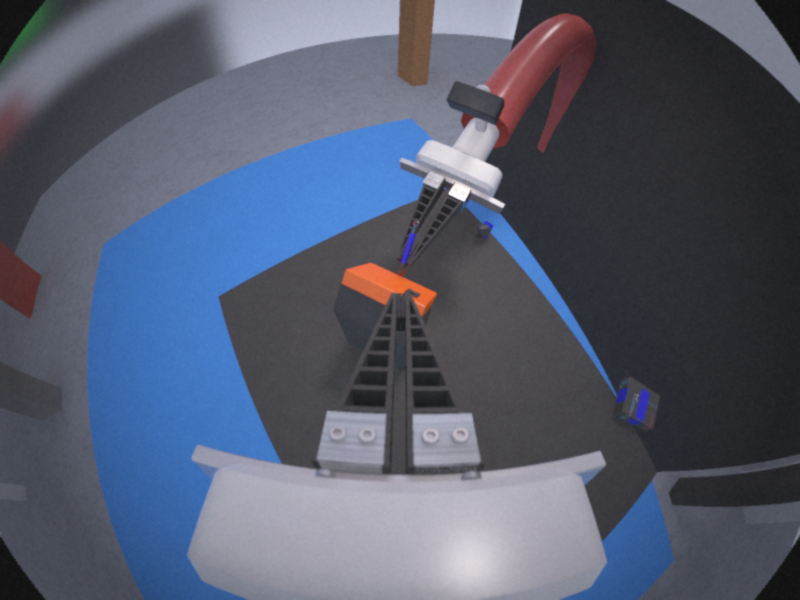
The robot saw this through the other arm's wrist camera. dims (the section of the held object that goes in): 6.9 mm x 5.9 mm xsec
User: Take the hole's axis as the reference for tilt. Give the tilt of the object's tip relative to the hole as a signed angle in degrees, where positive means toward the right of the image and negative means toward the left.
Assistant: +4.1°

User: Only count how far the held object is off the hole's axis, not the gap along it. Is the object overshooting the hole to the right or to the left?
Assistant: left

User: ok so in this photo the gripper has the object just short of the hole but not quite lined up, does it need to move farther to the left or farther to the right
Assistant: farther to the right

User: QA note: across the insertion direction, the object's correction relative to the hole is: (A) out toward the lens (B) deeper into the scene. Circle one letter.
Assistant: A

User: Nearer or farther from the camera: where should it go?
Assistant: nearer
